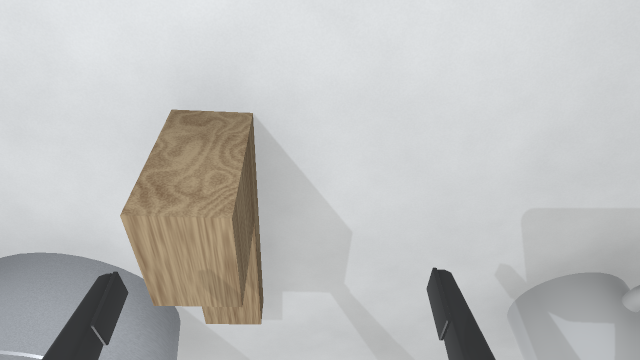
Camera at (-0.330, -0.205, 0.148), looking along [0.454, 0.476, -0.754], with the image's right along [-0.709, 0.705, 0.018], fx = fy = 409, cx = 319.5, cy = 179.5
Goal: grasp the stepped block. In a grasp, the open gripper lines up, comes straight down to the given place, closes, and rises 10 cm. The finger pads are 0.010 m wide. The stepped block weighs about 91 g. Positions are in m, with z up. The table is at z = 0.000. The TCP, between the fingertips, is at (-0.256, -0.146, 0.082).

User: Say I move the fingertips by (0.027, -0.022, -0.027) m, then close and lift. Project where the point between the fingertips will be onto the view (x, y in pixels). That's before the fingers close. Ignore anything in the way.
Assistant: (177, 217)

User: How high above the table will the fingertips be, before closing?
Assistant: 0.054 m

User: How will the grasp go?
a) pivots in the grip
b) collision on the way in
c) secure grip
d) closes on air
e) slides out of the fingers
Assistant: c

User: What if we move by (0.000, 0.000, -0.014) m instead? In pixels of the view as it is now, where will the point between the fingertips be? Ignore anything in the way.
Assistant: (280, 241)

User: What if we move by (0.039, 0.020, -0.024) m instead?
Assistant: (254, 293)
